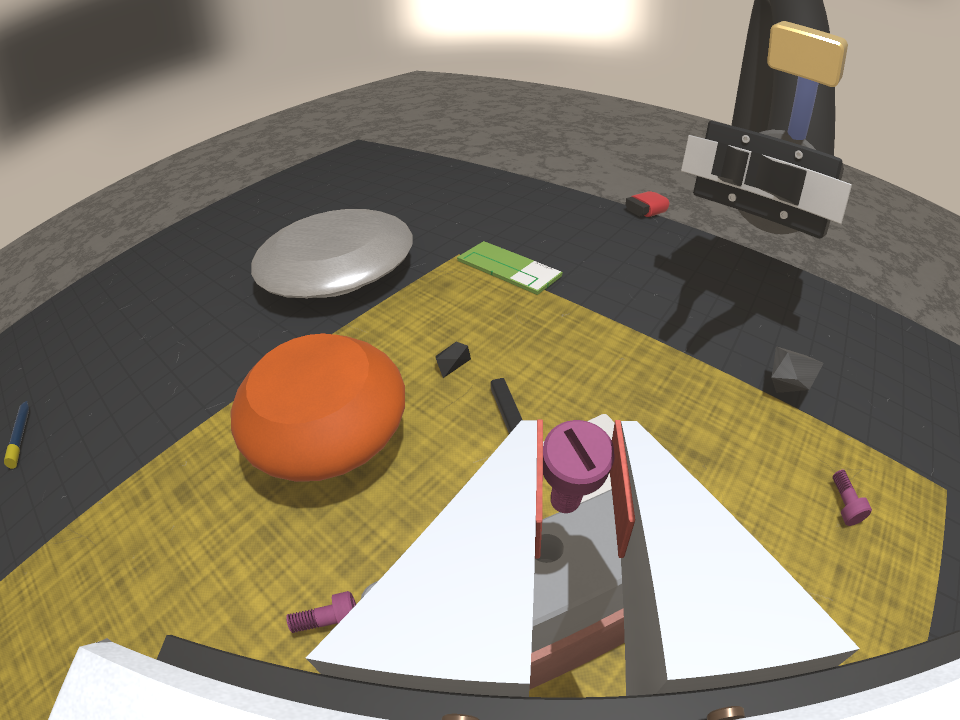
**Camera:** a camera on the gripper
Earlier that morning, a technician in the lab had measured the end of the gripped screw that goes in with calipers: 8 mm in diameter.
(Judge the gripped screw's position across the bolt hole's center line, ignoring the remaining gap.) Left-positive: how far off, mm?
-3.7 mm
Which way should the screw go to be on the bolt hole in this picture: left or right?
left
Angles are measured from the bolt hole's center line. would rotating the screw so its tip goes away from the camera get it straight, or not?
no
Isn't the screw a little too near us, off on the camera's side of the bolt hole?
No
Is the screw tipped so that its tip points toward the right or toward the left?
Its tip points toward the left.
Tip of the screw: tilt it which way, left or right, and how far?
4° to the right
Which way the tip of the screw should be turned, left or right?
It should be turned to the right.
